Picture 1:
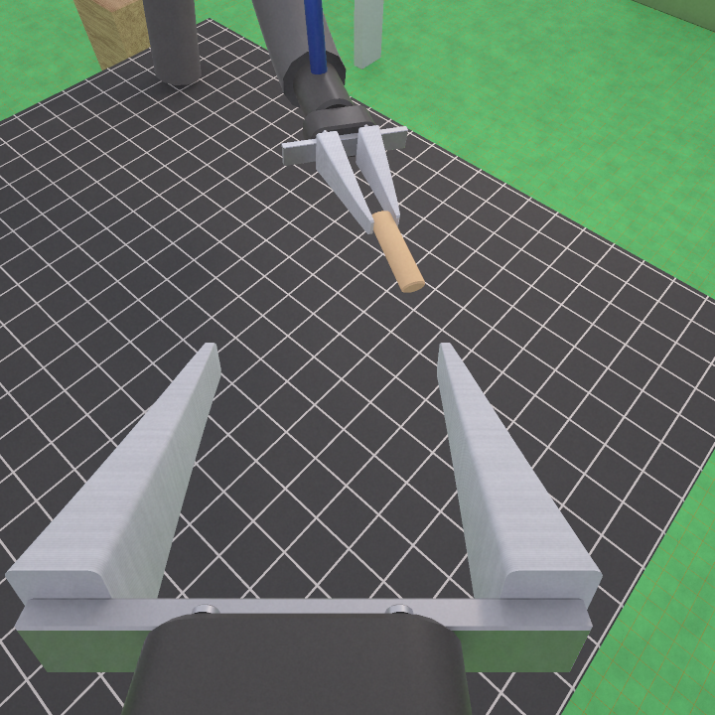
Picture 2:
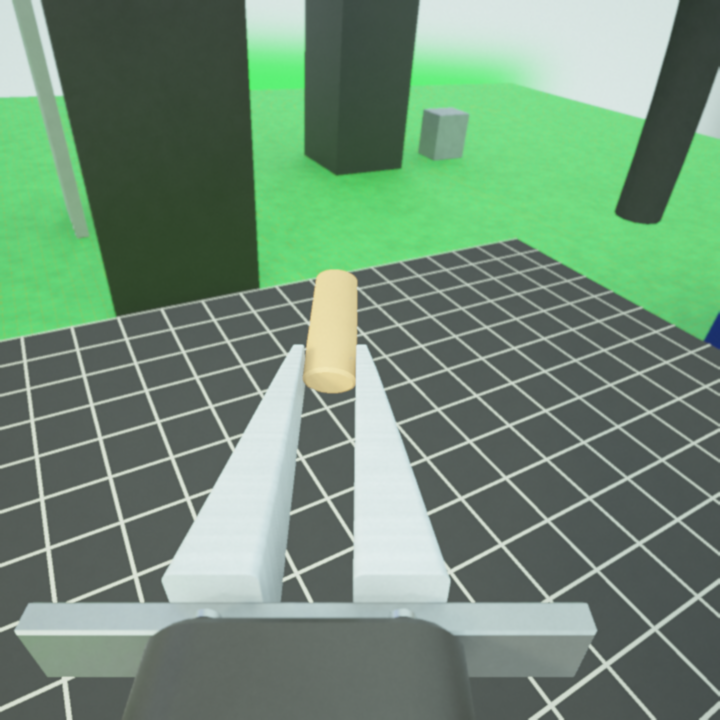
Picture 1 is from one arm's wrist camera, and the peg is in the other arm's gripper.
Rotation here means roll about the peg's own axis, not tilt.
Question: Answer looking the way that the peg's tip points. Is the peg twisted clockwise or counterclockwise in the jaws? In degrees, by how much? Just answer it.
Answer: Clockwise, 6.1 degrees
